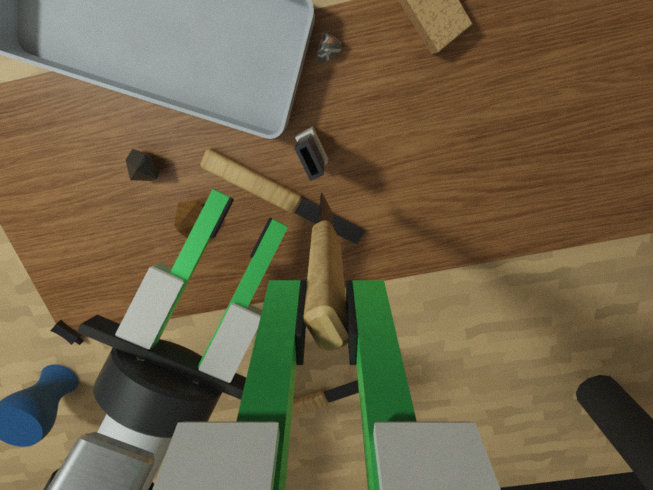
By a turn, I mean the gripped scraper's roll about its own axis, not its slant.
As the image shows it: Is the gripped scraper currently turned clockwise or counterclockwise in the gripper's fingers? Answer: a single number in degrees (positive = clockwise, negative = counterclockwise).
-26
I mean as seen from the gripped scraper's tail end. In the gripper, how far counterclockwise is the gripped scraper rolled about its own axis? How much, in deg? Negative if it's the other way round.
+26
